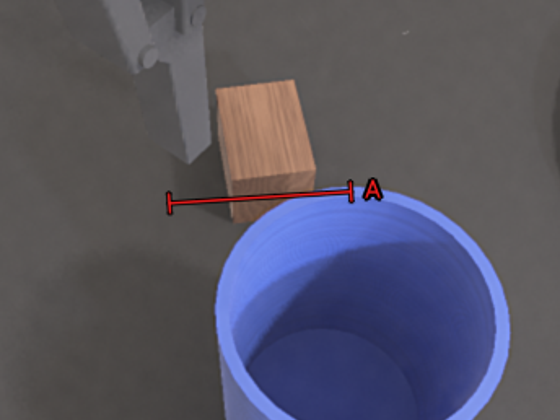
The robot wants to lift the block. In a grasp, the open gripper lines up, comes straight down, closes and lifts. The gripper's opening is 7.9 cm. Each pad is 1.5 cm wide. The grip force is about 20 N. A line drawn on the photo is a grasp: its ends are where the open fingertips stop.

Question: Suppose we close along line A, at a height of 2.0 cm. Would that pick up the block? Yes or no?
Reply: Yes
